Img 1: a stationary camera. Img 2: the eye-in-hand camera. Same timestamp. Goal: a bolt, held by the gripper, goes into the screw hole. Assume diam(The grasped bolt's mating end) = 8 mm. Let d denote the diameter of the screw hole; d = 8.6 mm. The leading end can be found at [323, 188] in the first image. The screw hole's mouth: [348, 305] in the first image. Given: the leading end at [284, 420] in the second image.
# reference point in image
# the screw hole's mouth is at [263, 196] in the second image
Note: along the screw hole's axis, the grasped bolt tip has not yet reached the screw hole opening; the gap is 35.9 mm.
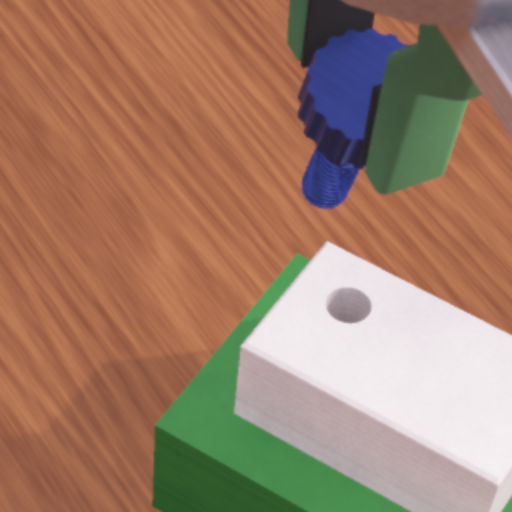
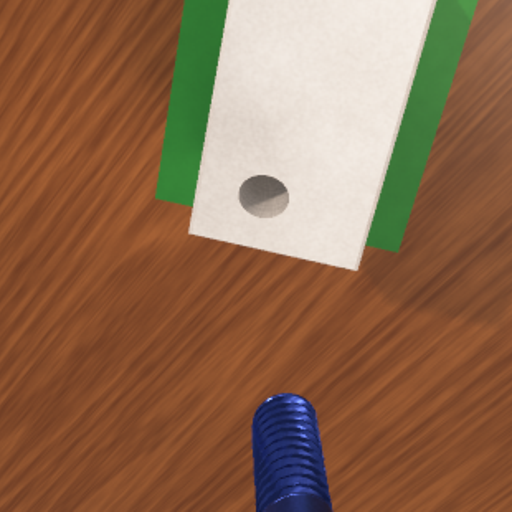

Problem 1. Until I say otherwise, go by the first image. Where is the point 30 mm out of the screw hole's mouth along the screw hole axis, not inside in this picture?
[369, 192]

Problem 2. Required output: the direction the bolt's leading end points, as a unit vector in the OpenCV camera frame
[-0.13, 0.29, 0.95]

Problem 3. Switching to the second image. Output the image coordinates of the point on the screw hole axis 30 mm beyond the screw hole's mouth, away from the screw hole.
[229, 338]

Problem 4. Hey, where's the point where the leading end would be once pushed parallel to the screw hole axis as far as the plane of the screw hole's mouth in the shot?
[308, 229]

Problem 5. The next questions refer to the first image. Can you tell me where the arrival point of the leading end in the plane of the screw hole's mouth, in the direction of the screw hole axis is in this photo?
[303, 324]

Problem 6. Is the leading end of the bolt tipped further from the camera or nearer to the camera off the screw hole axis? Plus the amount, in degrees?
further, 14°

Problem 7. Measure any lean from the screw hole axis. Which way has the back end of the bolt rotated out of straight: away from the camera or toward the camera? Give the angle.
Toward the camera, 14°

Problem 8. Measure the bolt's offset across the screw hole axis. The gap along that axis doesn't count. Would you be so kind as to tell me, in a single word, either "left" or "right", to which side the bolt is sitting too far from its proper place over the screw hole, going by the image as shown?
left

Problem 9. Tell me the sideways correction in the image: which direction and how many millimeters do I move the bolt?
Right, 8 mm

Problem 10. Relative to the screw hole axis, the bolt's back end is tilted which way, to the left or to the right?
right

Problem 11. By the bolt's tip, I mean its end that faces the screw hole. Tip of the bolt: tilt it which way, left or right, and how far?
9° to the right

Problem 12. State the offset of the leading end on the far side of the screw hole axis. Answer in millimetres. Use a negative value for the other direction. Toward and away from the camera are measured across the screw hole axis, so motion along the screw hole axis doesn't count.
-6

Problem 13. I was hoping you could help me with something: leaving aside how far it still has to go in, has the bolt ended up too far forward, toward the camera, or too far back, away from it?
forward
